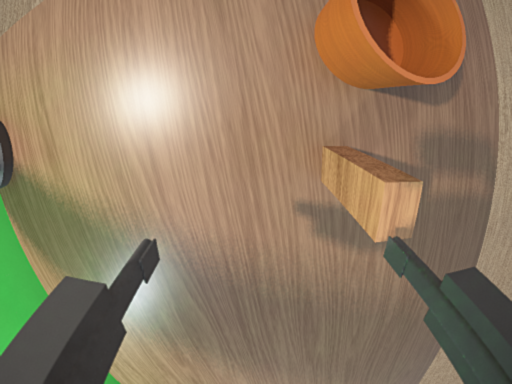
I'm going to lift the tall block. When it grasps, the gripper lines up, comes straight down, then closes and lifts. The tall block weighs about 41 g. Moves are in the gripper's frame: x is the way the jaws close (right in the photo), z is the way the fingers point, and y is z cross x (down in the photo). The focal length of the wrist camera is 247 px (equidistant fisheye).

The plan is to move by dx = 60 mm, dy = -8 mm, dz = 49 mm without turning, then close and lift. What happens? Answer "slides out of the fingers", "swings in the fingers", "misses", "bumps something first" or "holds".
holds

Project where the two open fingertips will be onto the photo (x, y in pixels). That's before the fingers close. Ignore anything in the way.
(292, 190) and (426, 190)

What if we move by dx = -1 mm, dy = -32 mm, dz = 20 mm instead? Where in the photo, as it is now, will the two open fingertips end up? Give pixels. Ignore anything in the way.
(162, 159) and (375, 161)

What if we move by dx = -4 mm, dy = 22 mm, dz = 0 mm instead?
(158, 290) and (364, 287)
